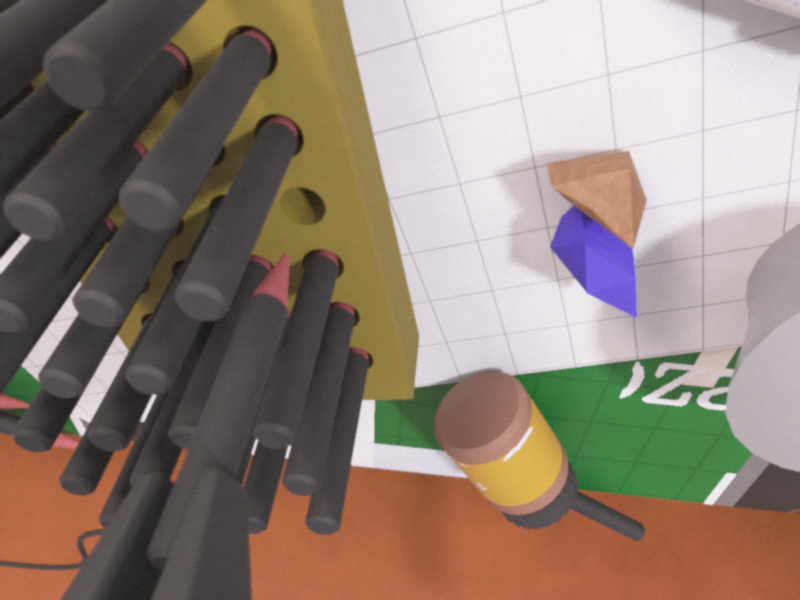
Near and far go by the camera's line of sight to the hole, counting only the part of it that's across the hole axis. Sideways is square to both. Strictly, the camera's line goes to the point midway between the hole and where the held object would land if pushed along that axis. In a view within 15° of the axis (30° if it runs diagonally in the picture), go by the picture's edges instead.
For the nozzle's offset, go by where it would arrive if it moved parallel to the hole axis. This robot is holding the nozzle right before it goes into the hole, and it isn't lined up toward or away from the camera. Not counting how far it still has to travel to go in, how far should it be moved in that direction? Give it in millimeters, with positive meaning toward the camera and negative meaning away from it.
+1.3 mm
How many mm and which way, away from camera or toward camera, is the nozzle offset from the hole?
1.3 mm away from the camera.
